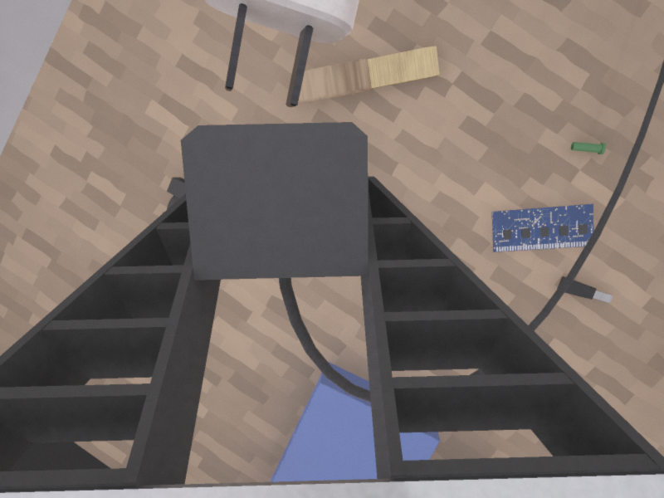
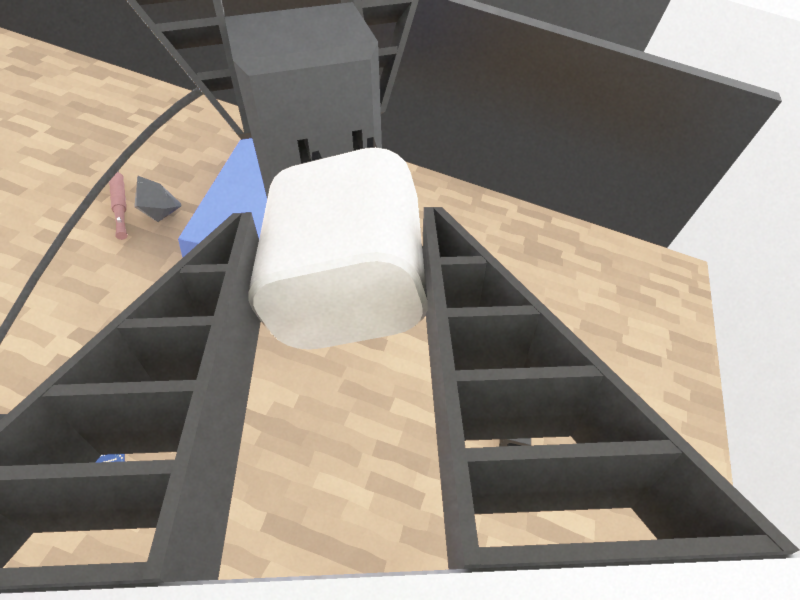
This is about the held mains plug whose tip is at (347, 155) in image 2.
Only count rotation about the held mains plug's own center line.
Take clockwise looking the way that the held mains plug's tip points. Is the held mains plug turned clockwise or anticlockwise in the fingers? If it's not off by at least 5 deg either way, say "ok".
Anticlockwise
